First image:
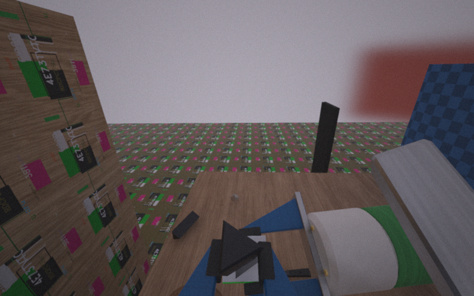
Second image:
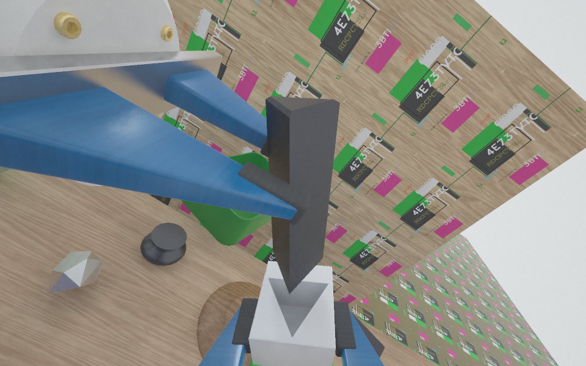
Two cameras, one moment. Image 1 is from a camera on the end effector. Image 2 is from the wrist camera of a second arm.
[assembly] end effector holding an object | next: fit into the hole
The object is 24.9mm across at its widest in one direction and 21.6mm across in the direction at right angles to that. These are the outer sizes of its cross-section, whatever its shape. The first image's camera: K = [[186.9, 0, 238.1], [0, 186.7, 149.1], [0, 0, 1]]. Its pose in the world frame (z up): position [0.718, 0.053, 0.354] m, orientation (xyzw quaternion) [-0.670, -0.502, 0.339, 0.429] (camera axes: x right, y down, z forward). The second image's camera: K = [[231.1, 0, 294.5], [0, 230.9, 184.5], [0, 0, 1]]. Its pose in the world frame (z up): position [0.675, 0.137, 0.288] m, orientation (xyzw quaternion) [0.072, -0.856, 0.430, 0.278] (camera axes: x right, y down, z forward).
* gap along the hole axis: 11.4 mm
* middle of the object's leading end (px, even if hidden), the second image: (295, 268)
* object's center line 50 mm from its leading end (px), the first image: (236, 251)
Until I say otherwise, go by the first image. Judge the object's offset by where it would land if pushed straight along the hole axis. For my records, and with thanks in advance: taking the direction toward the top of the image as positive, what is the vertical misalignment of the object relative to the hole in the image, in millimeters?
-1.6 mm
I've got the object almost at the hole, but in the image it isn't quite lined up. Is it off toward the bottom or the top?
bottom
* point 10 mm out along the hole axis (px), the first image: (245, 256)
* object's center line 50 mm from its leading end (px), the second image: (297, 174)
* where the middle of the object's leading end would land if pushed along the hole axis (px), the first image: (237, 259)
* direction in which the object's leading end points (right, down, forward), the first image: [0.01, 0.56, 0.83]
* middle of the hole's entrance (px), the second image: (296, 296)
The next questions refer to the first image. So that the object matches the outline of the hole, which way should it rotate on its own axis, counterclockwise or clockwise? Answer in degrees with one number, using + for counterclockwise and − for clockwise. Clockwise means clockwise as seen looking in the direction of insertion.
3.9
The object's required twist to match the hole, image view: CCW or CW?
CCW
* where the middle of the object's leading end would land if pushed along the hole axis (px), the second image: (294, 283)
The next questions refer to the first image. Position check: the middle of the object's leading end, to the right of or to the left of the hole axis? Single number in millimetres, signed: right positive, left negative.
-7.0
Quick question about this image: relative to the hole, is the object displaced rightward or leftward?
It's displaced leftward.
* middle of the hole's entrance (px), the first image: (245, 257)
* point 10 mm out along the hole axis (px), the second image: (296, 283)
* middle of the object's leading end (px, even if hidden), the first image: (237, 258)
